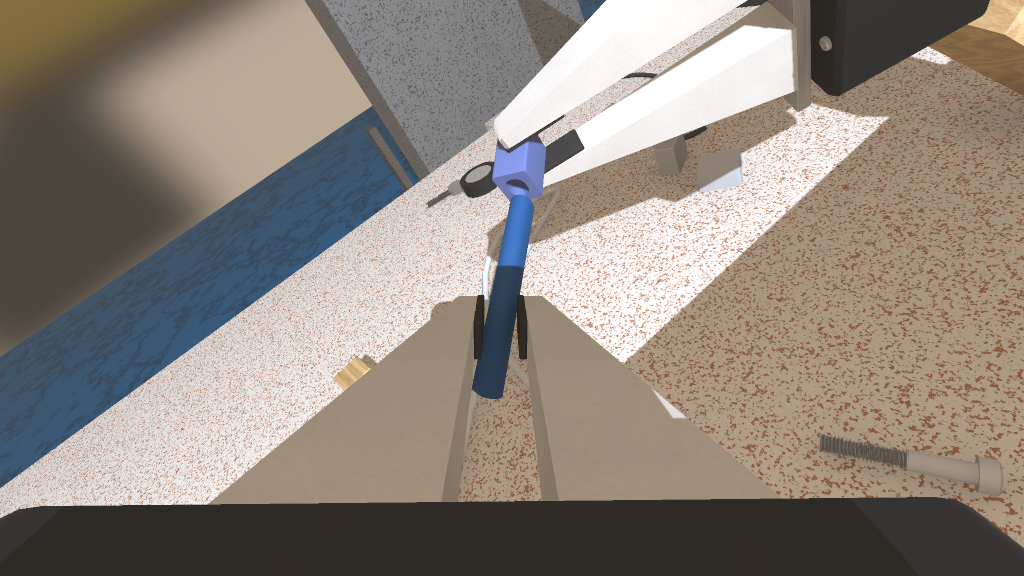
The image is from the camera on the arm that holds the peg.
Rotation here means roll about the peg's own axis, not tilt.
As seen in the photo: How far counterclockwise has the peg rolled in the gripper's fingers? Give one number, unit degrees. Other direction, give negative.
25.7
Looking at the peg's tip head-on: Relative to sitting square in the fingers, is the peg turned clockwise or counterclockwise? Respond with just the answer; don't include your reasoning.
Clockwise
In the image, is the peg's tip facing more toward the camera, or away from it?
Away
